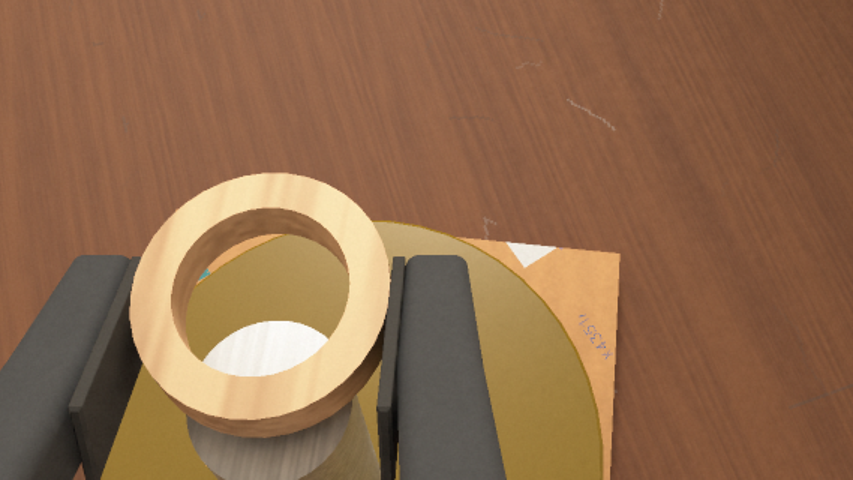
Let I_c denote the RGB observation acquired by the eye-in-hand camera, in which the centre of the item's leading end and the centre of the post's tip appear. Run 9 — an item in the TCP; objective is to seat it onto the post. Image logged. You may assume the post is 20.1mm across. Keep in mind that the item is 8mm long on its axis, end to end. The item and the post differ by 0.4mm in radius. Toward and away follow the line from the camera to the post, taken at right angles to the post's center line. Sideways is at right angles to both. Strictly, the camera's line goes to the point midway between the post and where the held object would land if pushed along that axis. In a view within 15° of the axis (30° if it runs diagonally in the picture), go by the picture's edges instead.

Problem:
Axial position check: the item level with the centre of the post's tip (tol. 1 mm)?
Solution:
no
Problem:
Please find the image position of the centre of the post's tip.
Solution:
(269,400)
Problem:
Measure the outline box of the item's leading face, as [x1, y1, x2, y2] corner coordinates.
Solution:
[147, 200, 394, 438]
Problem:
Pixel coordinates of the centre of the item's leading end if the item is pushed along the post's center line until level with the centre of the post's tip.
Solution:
(275,320)
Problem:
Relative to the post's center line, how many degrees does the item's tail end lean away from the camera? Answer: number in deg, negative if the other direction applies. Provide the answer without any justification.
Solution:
0
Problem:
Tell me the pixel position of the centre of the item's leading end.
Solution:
(271,312)
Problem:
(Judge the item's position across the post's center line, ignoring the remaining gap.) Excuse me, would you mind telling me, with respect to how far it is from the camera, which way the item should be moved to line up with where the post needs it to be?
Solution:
Nearer the camera
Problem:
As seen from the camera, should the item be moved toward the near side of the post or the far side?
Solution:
near
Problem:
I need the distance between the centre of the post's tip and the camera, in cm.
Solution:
14.4 cm
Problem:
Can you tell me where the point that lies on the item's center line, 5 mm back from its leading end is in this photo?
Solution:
(264,297)
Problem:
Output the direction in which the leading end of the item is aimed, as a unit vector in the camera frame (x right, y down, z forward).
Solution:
[0.00, 0.55, 0.83]
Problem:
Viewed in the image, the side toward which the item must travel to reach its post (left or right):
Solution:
Left
